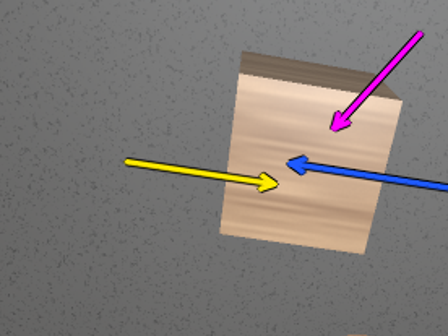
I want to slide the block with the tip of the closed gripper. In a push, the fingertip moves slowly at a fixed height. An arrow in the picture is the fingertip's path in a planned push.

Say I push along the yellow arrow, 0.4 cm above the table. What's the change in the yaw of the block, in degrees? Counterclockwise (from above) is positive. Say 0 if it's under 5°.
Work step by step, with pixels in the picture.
The push goes from (127, 161) to (274, 184).
In the picture, it goes mostly right.
The center of mass is at (301, 149). Projected to the push's height, it's at (297, 134).
The push's line passes below the center of mass.
Pushing right, below the center of mass, turns it counterclockwise.
Answer: 27
